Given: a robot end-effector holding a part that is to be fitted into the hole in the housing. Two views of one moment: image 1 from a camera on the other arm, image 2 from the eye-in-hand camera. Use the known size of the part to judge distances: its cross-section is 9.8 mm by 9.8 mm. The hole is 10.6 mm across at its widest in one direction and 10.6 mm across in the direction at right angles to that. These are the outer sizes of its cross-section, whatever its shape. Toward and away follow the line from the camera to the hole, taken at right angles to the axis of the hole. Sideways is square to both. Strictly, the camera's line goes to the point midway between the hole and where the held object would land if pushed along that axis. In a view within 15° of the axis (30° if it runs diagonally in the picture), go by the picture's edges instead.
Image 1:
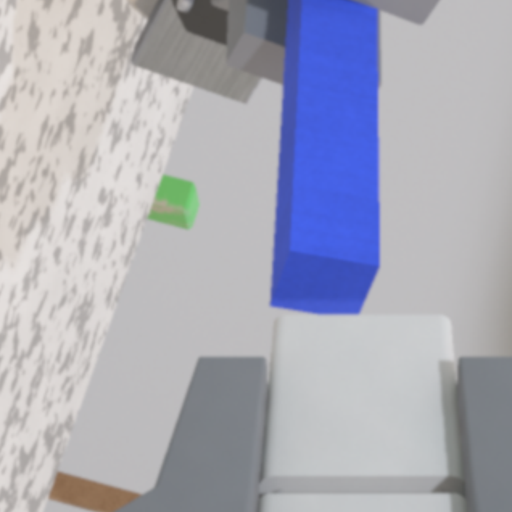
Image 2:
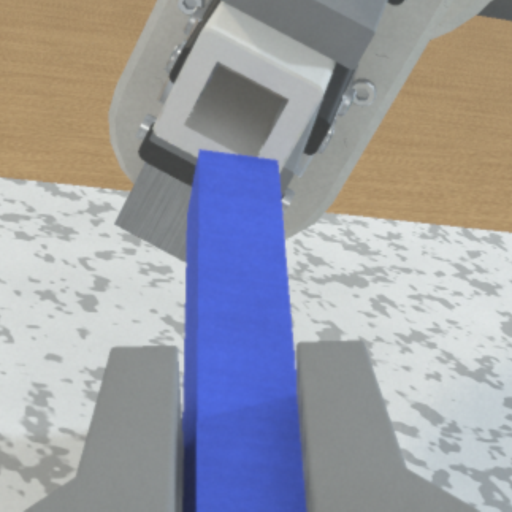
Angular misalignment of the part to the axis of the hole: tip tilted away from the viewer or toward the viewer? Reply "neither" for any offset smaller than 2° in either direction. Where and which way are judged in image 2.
neither

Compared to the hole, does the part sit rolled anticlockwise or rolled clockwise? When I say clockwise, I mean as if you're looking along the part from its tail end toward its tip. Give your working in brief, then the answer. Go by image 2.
Across its tip, its midline runs from (193, 182) to (270, 192)
Matched to the hole, that would run from (196, 174) to (267, 201)
So it's rolled about 15° anticlockwise
=> Anticlockwise

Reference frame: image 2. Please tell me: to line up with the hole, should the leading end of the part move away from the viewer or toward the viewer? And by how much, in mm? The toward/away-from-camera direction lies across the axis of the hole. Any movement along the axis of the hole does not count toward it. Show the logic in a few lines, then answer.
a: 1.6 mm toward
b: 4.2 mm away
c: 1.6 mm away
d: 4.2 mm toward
Image 2: tip at (232, 187), hole at (235, 112)
Image 1: tip at (324, 286), hole at (362, 380)
Let g be the gap along the axis, d the offset away from image 2's camera, and s the offset to the right in image 2
s ≈ 3.8 mm
In image 2 it looks 8.5 mm out along the axis: 0.45 g + 0.89 d - 0.02 s = 8.5
In image 1 it looks 10.0 mm out along the axis: 0.65 g + 0.02 d + 0.76 s = 10.0
Solving: g = 10.8 mm, d = 4.2 mm
=> d

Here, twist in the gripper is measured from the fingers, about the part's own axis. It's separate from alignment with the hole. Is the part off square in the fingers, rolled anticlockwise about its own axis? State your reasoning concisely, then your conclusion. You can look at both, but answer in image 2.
Across its tip, its midline runs from (193, 182) to (270, 192)
Square in the fingers, that would run from (192, 188) to (271, 186)
So it's rolled about 11° clockwise
=> No

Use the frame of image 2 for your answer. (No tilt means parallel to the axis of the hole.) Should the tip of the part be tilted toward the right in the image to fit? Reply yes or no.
yes
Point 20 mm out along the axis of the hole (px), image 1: (362, 265)
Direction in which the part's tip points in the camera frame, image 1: [0.00, 0.69, -0.72]
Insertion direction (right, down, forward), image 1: [0.00, 0.49, -0.87]
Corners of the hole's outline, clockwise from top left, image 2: (217, 61), (289, 99), (254, 162), (183, 125)
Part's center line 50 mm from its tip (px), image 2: (240, 484)
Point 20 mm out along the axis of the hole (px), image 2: (200, 180)
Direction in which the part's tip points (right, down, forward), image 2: [0.00, -0.49, 0.87]
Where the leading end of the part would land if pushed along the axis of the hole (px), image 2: (249, 151)
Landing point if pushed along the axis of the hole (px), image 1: (321, 350)

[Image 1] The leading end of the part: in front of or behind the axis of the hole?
In front
